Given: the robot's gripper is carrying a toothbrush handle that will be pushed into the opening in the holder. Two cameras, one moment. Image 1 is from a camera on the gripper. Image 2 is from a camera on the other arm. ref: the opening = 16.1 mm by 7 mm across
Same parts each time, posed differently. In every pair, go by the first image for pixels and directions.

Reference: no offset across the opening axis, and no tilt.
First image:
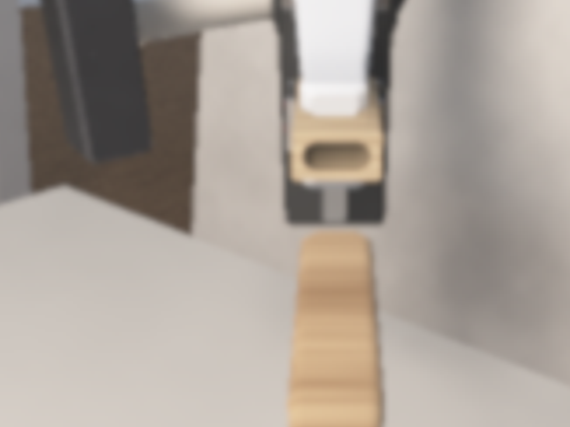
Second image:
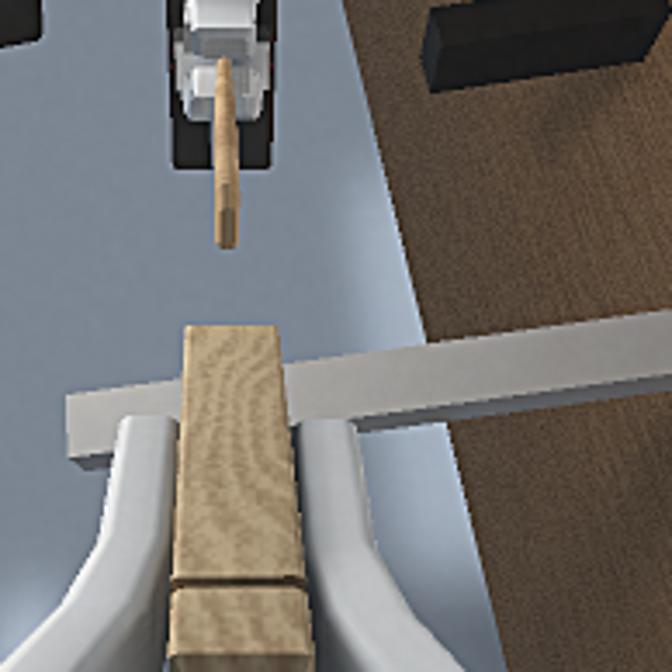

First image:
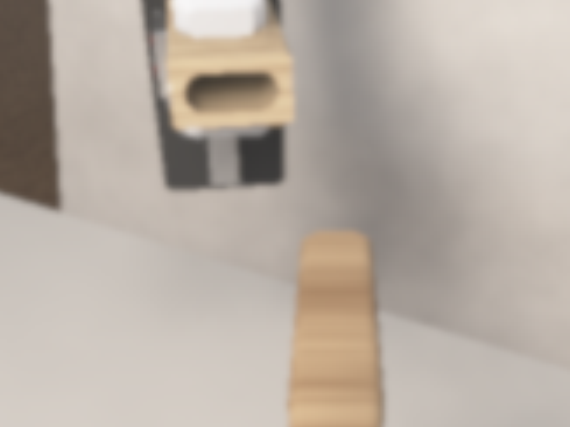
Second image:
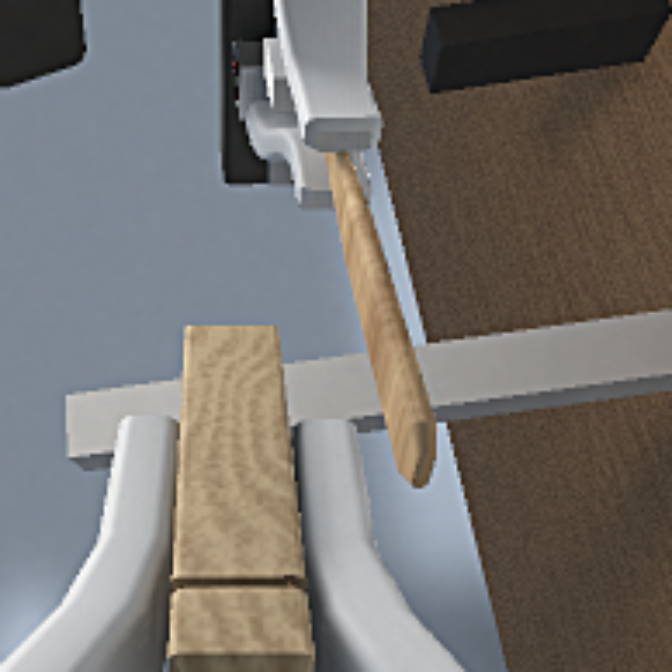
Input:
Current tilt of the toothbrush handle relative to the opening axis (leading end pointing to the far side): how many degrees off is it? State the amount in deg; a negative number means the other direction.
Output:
4
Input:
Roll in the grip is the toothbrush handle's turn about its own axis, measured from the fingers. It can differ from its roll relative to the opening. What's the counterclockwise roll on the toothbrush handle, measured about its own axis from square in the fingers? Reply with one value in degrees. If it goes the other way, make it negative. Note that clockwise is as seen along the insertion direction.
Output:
0
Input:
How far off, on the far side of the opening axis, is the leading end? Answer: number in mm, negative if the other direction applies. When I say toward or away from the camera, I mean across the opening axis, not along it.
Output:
31
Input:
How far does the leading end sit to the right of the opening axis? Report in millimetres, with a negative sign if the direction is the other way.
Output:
12
